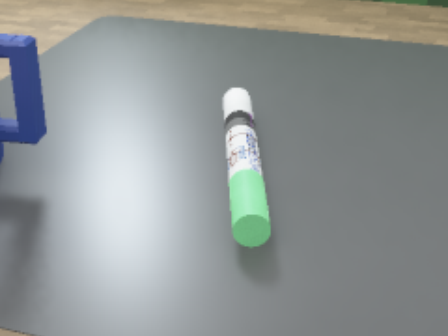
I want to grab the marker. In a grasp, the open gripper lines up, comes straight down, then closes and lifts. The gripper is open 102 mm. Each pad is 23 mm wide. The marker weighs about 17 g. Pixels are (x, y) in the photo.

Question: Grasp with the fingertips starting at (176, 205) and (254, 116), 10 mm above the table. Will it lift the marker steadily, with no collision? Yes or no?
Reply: No
